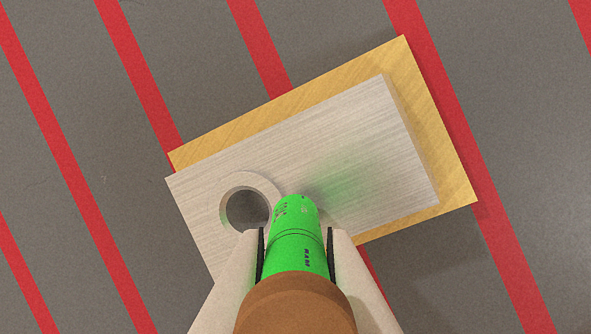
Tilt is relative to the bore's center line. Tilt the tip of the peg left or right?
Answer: Right
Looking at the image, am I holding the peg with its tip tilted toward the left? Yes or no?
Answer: Yes
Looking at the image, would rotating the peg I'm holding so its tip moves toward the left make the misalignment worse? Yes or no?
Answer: Yes
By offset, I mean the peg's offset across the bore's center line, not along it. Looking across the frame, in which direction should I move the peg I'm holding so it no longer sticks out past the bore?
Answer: To the left.
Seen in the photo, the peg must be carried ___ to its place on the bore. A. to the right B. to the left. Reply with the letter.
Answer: B
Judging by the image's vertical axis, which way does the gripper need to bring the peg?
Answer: Down
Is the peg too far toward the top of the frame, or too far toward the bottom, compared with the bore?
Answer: Too far toward the top
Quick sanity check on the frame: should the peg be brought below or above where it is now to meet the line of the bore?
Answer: Below
